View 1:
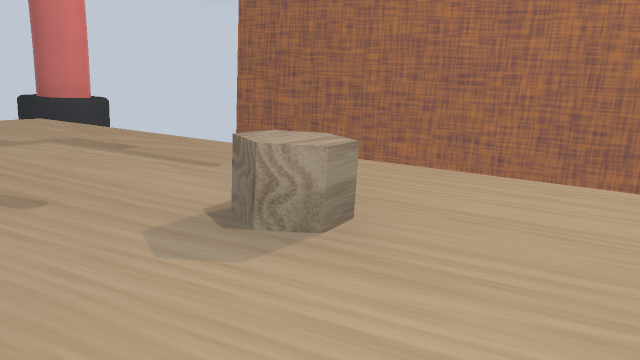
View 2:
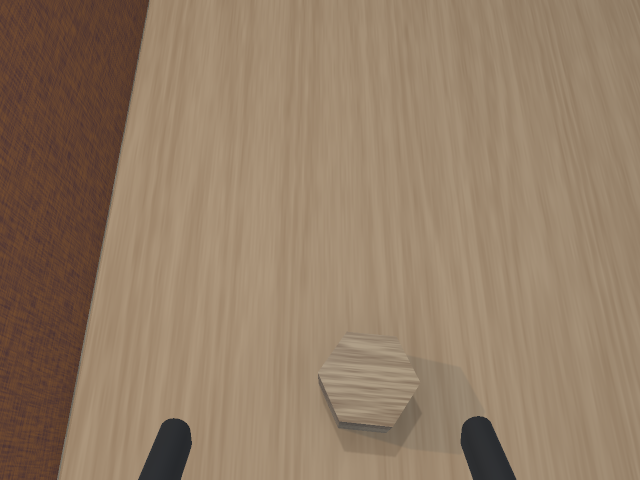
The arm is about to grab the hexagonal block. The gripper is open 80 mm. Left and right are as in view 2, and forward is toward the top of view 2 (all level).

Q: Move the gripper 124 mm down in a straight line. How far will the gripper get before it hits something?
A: About 116 mm
